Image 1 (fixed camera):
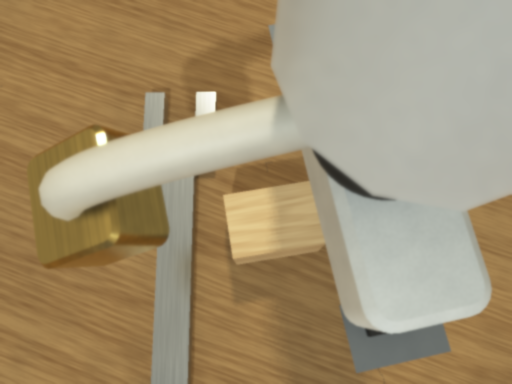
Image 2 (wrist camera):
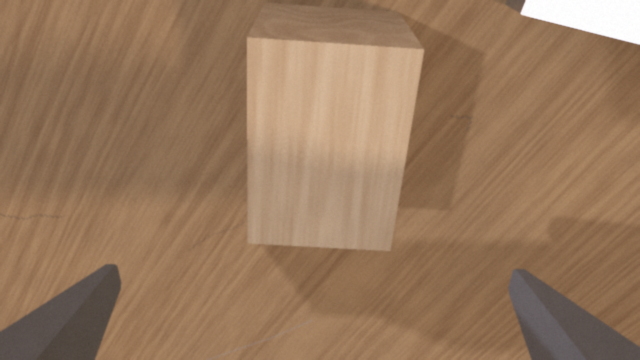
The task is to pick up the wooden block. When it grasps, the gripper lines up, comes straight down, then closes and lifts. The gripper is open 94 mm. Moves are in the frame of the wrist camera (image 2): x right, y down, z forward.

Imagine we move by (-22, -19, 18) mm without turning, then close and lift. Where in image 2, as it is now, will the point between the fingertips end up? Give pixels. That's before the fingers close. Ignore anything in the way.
(236, 195)

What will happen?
It slips out as the fingers close.
